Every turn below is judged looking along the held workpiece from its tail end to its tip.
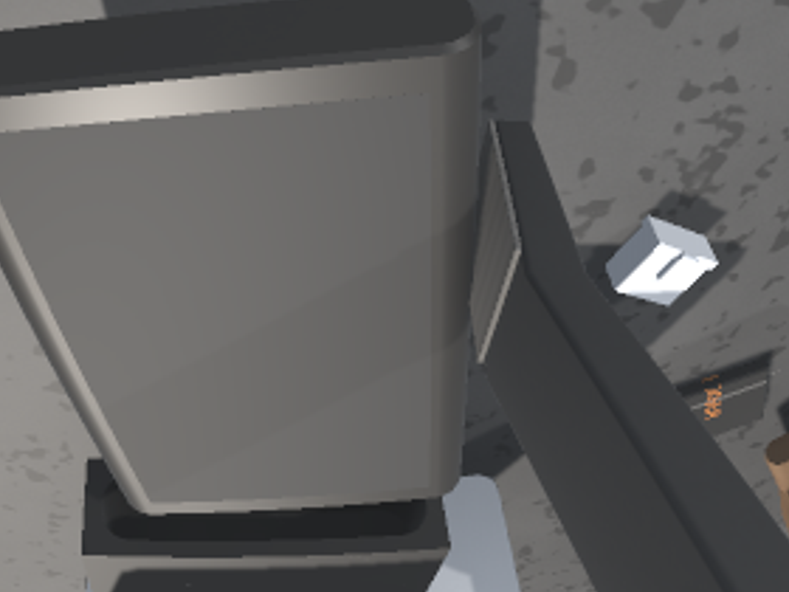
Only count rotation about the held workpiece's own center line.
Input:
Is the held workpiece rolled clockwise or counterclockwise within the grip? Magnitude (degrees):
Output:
counterclockwise, 2 degrees
